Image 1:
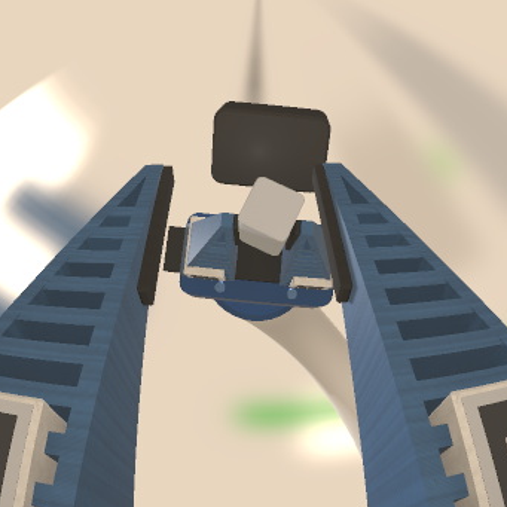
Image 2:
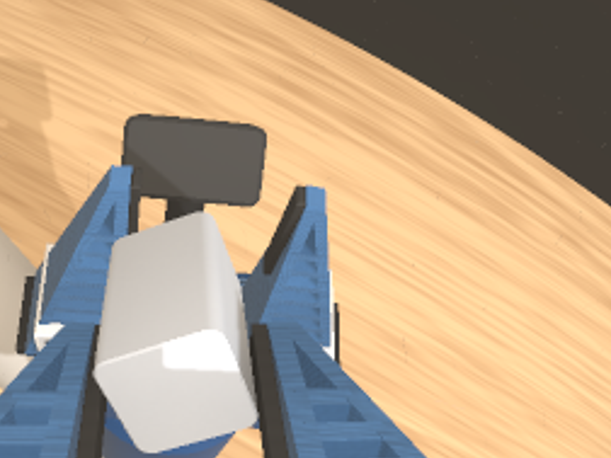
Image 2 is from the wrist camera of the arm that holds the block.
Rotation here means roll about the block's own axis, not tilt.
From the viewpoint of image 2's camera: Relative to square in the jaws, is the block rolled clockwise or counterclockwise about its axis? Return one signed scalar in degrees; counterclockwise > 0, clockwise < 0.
20
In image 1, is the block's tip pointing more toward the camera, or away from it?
toward
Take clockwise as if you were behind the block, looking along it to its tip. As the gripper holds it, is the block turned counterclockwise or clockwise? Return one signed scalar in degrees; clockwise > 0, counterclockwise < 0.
-20
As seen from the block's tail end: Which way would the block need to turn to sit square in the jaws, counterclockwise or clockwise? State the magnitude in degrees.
clockwise, 20°
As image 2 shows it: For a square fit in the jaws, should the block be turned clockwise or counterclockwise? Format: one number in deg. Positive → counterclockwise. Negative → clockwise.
-20
